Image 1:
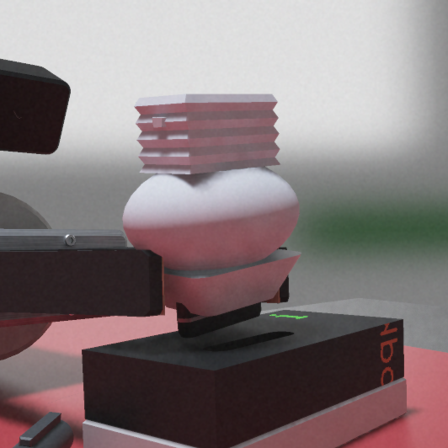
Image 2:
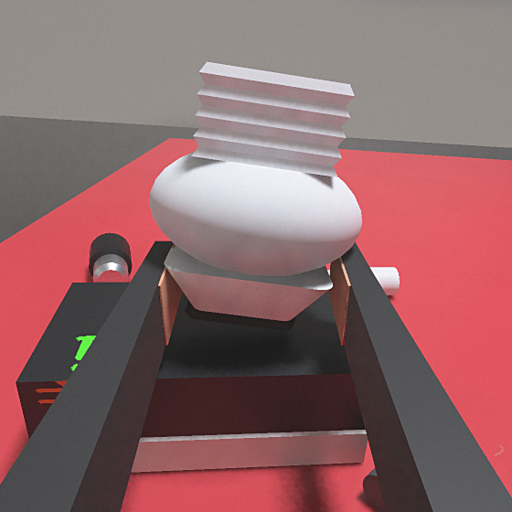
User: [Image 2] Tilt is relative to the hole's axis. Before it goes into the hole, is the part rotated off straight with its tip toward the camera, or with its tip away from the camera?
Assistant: It's rotated with its tip toward the camera.
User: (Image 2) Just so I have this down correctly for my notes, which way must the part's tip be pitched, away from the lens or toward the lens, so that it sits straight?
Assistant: Away
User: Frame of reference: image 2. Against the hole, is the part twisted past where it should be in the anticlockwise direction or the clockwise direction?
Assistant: clockwise
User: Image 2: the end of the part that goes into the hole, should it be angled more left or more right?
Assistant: right
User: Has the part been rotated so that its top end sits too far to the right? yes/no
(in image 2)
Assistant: yes
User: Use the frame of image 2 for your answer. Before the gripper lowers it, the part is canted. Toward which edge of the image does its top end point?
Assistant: Right
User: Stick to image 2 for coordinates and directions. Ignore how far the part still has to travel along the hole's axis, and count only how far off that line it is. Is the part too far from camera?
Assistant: No
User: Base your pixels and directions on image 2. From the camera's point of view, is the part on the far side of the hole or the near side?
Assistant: The near side
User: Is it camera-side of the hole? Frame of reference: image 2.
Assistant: Yes.
